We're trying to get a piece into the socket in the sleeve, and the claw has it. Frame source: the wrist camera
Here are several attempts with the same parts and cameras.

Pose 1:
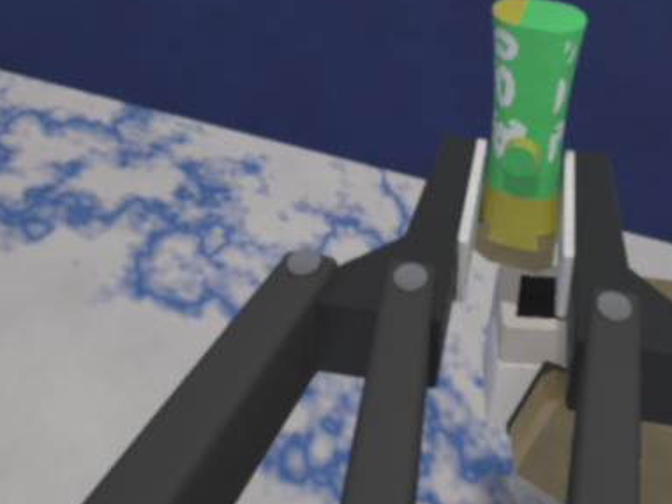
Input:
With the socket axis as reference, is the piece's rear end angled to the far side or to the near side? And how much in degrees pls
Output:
near side, 5 degrees
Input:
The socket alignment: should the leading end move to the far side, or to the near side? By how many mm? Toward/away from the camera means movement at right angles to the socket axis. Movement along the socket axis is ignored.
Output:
far side, 5.7 mm
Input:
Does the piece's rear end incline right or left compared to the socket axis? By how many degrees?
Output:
left, 3 degrees
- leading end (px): [515, 255]
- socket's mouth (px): [553, 297]

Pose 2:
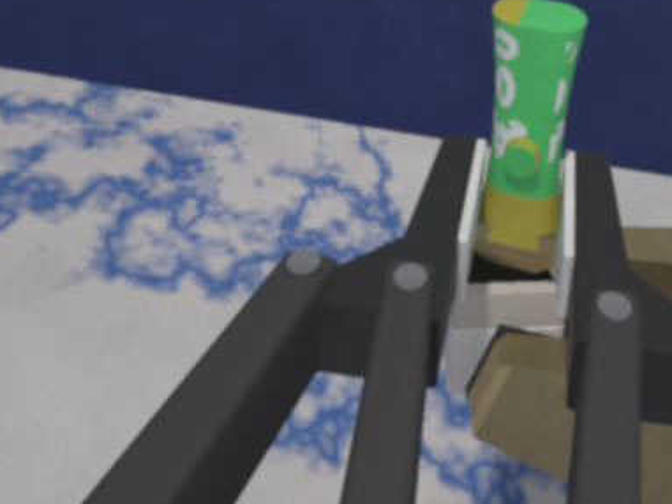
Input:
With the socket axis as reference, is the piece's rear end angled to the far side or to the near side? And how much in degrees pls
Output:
0 degrees
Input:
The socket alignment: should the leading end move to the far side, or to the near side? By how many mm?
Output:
far side, 1.2 mm
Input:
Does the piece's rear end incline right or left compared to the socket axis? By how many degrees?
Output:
0 degrees
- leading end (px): [515, 255]
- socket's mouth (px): [506, 259]

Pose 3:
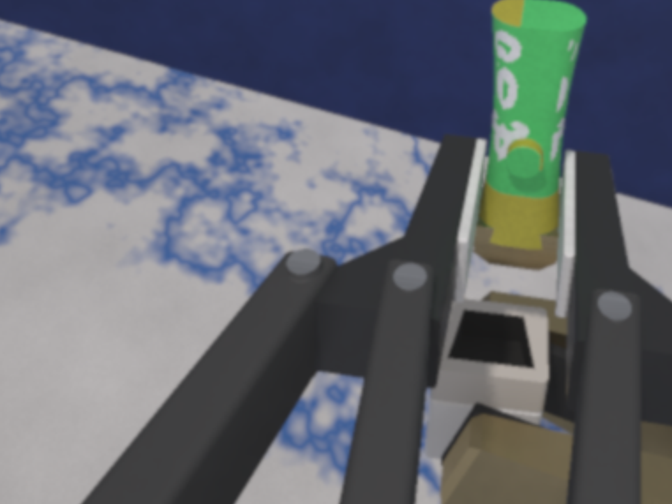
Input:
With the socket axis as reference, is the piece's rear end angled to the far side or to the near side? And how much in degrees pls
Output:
far side, 2 degrees
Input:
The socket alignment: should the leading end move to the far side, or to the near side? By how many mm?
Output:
near side, 2.2 mm
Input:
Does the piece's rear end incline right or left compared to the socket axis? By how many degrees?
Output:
left, 2 degrees
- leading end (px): [514, 255]
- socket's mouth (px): [492, 337]

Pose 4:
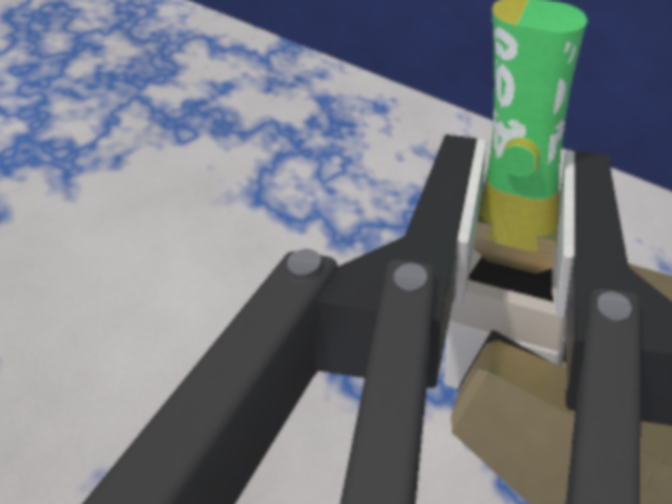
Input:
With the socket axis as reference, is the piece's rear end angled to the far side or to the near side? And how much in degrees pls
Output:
0 degrees
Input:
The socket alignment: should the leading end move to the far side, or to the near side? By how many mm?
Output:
near side, 0.1 mm
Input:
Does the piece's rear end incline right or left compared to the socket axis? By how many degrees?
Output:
0 degrees
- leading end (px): [515, 255]
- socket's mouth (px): [515, 268]

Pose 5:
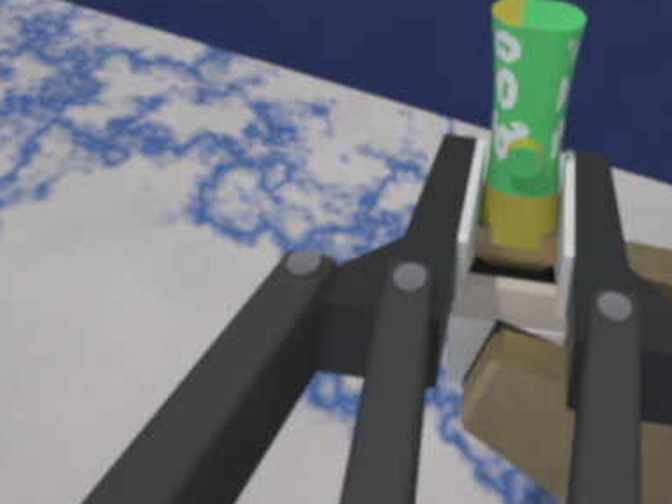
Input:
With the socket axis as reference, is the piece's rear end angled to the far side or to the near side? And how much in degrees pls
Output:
0 degrees
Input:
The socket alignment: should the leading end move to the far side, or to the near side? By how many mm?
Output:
0.0 mm
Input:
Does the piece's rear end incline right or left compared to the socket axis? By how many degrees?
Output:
0 degrees
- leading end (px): [514, 255]
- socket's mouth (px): [514, 256]

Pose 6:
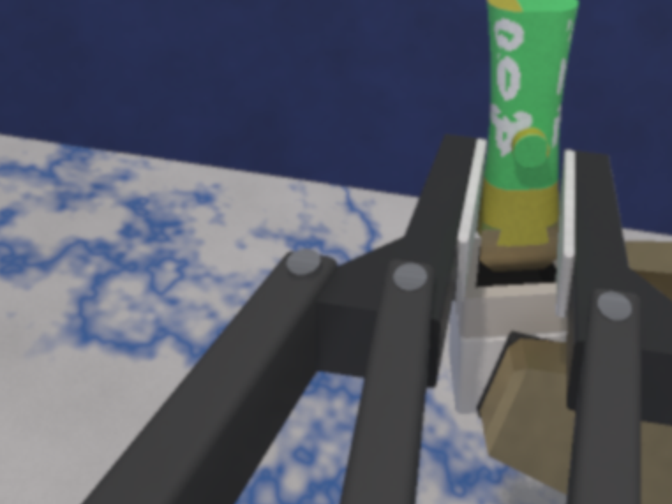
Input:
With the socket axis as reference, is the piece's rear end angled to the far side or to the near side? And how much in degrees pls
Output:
0 degrees
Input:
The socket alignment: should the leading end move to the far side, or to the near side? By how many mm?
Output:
near side, 0.4 mm
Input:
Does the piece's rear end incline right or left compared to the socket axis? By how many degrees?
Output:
0 degrees
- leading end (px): [515, 259]
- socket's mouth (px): [515, 264]

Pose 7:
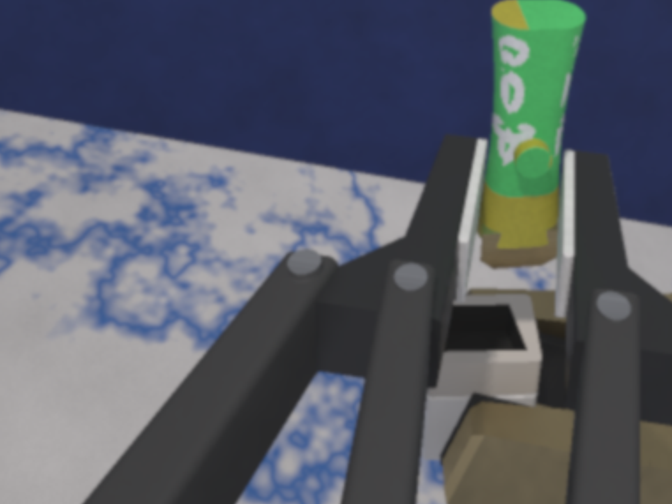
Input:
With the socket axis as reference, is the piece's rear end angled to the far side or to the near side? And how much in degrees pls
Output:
near side, 2 degrees
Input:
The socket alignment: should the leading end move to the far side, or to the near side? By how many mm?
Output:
far side, 1.7 mm
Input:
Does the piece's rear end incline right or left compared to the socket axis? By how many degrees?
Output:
left, 1 degree
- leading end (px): [514, 255]
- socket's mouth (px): [482, 327]

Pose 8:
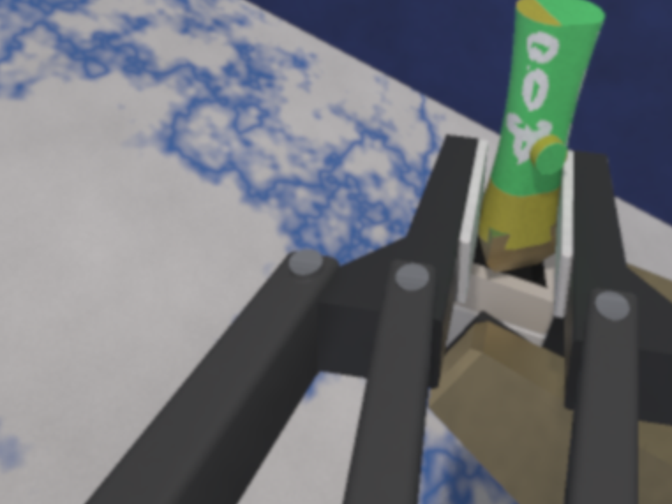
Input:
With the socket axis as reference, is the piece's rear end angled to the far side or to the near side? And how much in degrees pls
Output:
far side, 2 degrees
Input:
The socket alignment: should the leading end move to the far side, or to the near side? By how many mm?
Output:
far side, 1.9 mm
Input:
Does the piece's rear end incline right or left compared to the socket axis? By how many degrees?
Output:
left, 7 degrees
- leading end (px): [509, 256]
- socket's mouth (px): [508, 251]
